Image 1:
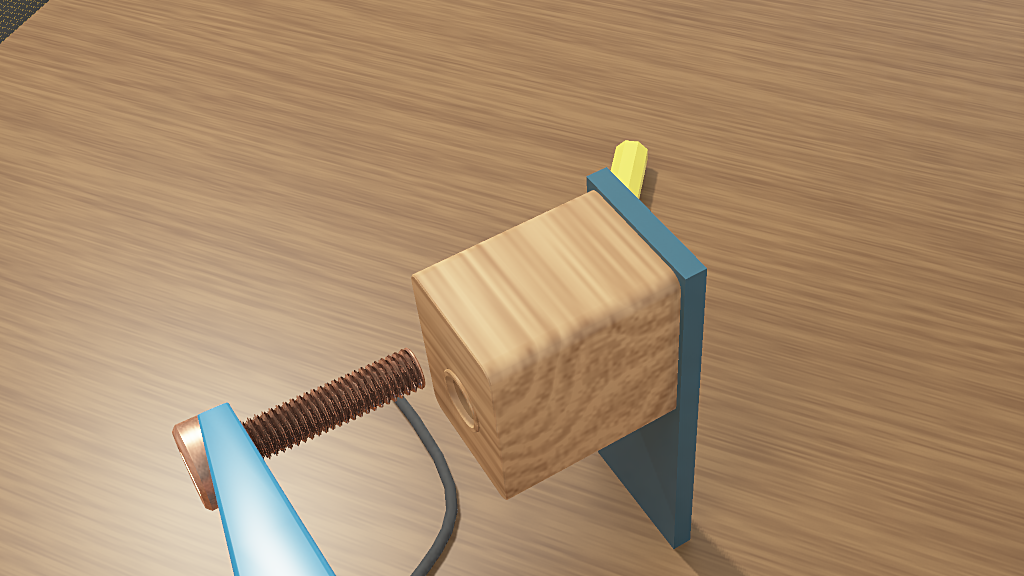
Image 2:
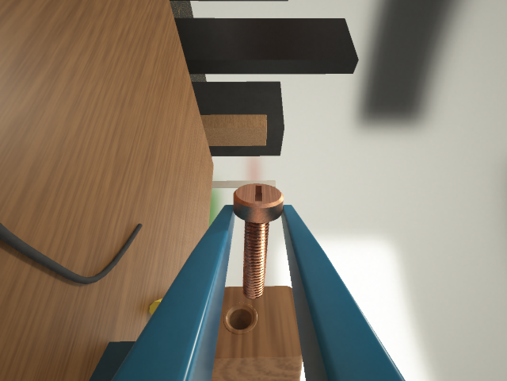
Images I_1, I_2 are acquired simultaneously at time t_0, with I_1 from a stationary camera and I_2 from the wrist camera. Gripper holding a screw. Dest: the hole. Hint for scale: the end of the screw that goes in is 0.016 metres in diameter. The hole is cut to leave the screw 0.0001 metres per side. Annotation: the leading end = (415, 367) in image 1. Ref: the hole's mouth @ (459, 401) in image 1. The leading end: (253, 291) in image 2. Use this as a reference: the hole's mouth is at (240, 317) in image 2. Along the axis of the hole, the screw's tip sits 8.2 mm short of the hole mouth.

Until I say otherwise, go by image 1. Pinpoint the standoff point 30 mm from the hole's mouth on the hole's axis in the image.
(382, 441)

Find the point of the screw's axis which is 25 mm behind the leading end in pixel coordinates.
(349, 397)

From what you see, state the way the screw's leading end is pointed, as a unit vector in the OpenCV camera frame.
[0.87, -0.38, 0.32]

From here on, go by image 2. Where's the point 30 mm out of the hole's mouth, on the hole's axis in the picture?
(238, 286)

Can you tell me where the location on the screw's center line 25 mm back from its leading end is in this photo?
(254, 265)

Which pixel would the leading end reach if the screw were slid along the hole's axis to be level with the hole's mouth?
(253, 299)

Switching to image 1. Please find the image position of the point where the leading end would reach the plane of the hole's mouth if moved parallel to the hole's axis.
(436, 357)

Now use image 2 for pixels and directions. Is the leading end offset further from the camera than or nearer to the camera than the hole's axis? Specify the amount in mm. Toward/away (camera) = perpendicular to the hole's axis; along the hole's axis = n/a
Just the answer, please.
14 mm further

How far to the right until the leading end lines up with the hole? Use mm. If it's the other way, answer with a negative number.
-10

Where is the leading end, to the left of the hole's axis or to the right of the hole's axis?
right

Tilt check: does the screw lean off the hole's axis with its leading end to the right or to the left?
left

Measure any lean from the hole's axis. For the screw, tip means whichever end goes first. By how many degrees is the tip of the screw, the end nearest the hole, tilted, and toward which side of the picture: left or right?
3° to the left

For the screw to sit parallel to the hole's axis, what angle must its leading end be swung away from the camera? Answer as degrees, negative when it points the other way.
0
